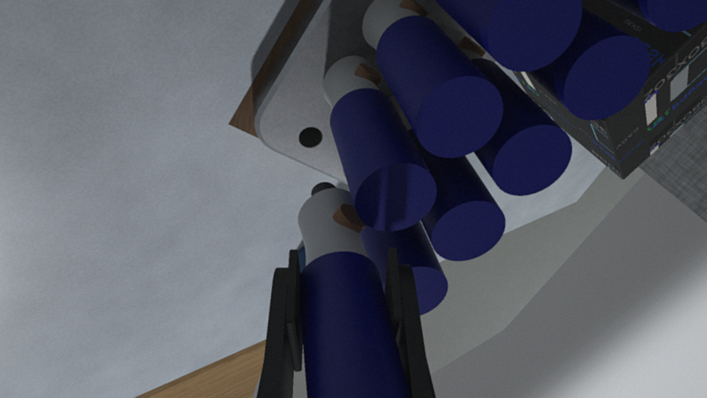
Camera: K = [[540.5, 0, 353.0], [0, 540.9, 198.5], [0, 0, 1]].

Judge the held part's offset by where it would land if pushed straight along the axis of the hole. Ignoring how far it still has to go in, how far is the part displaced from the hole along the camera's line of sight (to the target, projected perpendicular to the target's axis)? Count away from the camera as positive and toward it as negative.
-1.6 mm
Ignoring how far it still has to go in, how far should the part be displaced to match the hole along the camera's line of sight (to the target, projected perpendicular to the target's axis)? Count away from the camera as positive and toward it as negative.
+1.6 mm
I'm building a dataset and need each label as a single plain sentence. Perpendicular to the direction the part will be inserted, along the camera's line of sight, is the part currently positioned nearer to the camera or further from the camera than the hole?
It is positioned nearer to the camera.
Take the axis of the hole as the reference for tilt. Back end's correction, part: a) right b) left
a
